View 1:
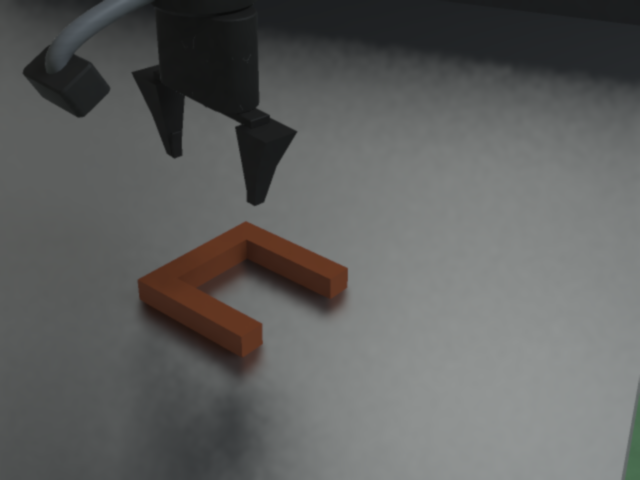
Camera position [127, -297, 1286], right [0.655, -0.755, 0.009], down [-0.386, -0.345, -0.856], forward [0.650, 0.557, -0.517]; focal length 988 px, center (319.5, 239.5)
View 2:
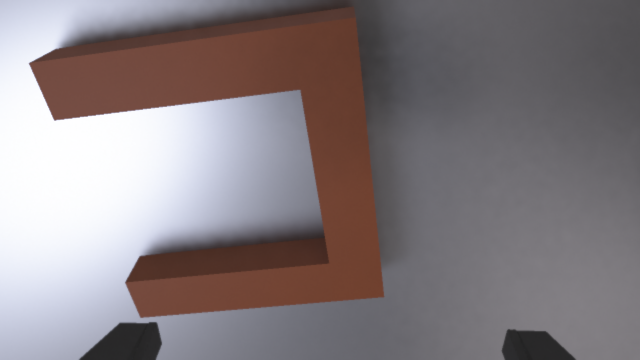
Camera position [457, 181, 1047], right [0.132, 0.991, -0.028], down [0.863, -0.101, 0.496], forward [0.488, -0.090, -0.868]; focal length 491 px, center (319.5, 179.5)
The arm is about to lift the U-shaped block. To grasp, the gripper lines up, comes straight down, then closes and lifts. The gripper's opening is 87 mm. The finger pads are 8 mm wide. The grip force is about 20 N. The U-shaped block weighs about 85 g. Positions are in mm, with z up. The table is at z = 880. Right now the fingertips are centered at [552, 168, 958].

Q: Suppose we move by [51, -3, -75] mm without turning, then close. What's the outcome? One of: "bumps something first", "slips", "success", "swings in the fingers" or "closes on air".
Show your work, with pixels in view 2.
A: Open fingertips: [239, 285] and [438, 289]
Their height above the table: 4 mm
Way in: a finger hits the U-shaped block at [233, 308].
Answer: bumps something first
